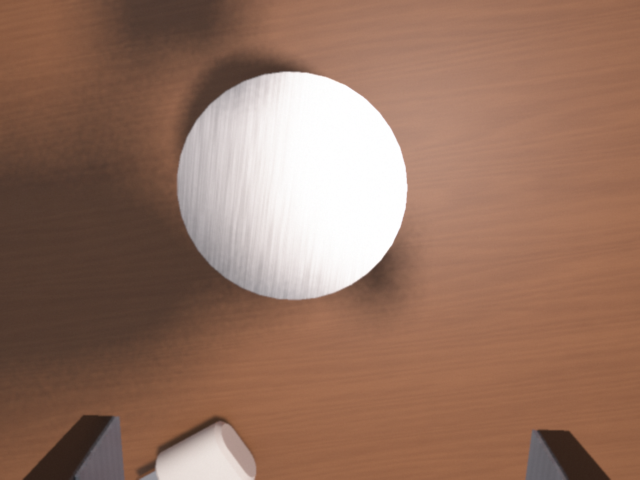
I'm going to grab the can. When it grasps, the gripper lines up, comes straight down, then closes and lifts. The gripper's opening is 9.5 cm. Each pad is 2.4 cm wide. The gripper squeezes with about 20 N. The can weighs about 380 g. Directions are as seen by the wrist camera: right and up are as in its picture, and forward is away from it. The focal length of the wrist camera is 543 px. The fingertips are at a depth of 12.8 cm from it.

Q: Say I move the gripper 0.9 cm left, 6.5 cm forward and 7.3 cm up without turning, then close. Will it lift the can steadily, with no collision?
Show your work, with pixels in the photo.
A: Open fingertips: [163, 182] and [430, 188]
Their height above the table: 9.2 cm
Way in: clear.
The fingers overlap it by 1.8 cm from their tips.
Width at the pads: 7.3 cm
Once gripped, the pads press on it head-on.
Weight: about 380 g
Center of mass: [301, 170], 0.1 cm horizontally from the middle of where it's gripped
The pads can hold that.
Answer: Yes

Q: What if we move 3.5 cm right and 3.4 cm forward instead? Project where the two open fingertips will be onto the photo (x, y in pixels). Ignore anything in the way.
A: [280, 413] and [599, 423]
